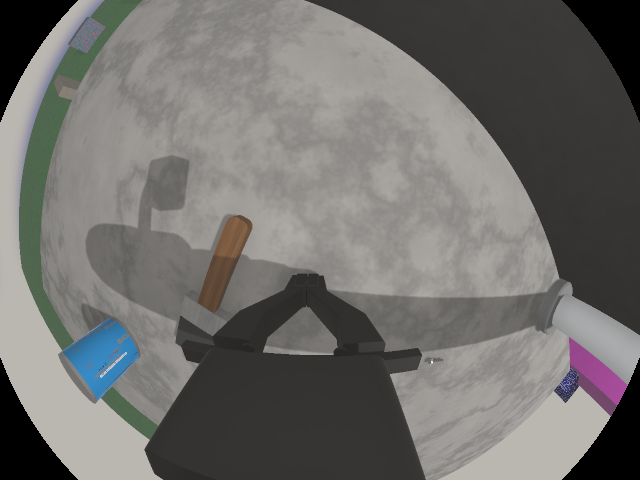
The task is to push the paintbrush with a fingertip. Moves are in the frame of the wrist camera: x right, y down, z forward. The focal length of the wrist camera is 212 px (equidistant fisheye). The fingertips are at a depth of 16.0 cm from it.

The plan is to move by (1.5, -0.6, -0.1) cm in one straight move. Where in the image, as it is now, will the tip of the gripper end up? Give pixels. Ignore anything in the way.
(327, 276)

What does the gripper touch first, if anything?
Nothing

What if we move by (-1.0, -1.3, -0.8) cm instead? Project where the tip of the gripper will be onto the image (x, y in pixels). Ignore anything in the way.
(293, 268)

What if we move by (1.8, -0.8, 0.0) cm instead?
(331, 273)

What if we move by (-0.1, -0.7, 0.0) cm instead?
(306, 274)
